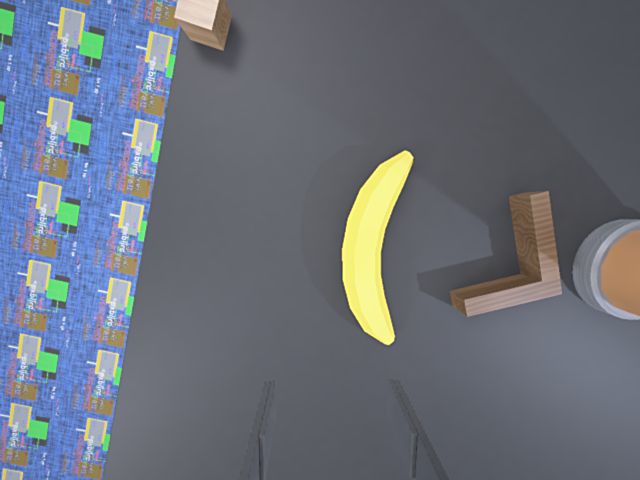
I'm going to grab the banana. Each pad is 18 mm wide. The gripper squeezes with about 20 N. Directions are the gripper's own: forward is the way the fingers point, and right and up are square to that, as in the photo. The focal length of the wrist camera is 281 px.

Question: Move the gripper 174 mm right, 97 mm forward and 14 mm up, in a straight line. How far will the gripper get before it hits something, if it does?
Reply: All the way

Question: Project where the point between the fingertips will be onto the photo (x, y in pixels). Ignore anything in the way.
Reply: (532, 300)

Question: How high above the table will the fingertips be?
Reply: 32 mm
